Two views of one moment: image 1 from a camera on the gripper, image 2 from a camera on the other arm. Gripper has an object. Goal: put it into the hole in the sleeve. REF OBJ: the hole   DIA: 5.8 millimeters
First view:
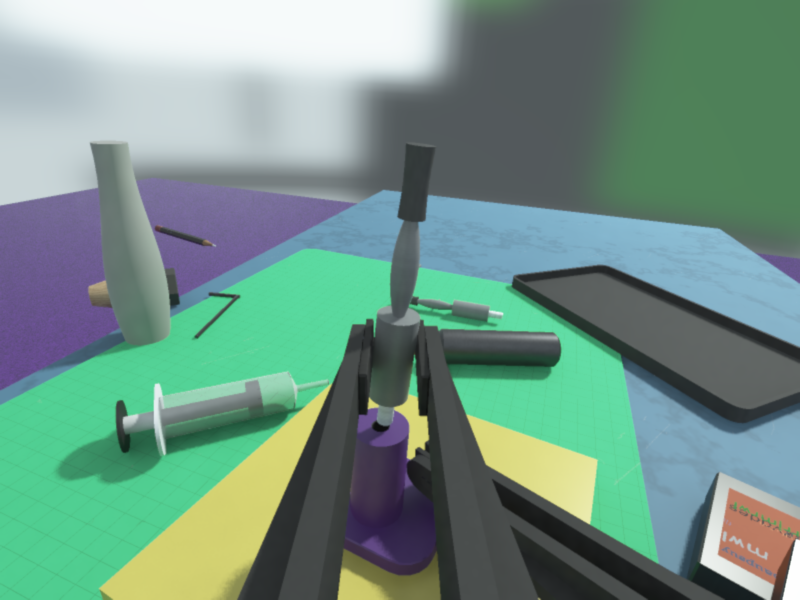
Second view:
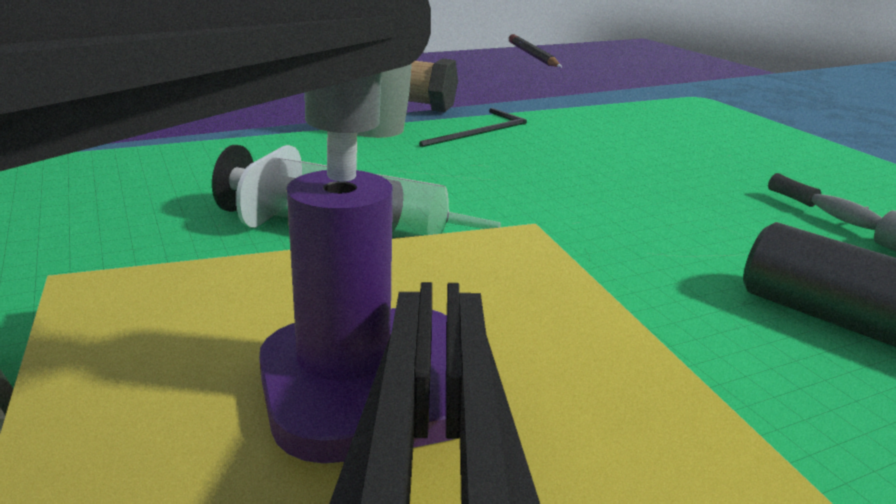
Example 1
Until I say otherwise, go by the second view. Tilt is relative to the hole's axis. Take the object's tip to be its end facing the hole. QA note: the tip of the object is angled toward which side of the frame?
Left
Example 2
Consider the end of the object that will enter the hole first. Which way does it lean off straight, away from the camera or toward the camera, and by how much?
Away from the camera, 3°
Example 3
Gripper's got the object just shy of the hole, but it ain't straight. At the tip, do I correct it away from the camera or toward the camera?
Toward
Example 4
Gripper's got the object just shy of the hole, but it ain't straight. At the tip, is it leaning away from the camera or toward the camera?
Away
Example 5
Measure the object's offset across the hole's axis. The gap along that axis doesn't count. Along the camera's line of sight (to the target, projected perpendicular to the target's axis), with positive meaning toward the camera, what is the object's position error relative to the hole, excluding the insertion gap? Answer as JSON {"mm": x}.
{"mm": 1.4}
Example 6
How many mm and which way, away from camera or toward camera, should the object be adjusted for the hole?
1.4 mm away from the camera.
